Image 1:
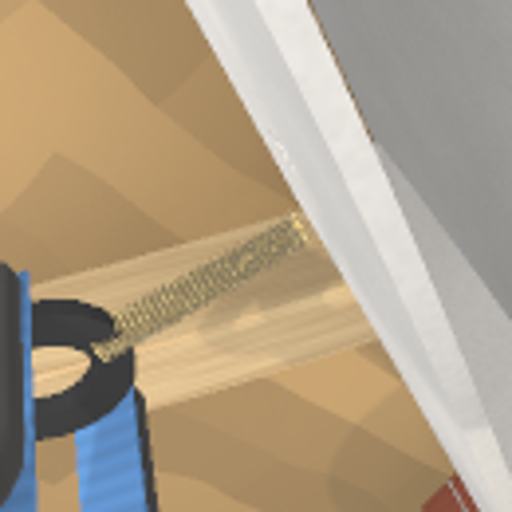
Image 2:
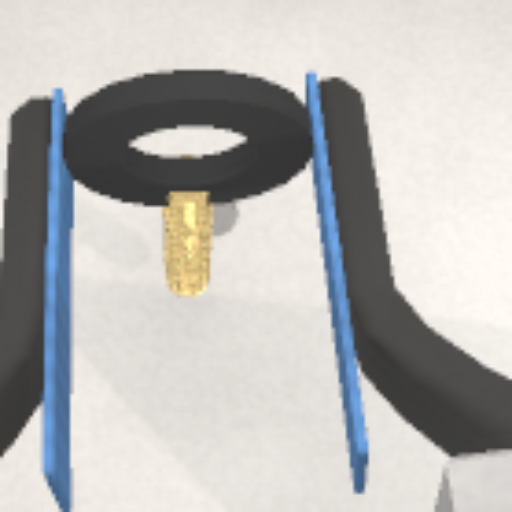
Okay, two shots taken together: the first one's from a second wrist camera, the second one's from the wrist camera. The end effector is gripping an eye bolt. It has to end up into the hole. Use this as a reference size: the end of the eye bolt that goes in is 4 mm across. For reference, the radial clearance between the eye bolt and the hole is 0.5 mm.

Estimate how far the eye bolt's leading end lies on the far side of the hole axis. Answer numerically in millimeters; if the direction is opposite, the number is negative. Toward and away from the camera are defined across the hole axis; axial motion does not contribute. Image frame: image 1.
-4
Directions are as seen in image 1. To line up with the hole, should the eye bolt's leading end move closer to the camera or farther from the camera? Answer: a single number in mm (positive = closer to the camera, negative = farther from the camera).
-4
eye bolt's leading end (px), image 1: [302, 228]
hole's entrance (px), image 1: [283, 152]
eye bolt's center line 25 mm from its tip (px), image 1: [69, 358]
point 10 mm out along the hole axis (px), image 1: [194, 204]
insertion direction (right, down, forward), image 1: [0.86, -0.50, -0.06]
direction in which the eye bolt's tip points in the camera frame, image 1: [0.86, -0.50, -0.04]
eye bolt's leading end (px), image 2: [187, 277]
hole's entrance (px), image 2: [210, 211]
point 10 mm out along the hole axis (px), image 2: [210, 165]
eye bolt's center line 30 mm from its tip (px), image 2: [188, 129]
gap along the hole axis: 2 mm
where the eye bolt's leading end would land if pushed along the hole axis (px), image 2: [187, 286]
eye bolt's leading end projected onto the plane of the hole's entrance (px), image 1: [322, 216]
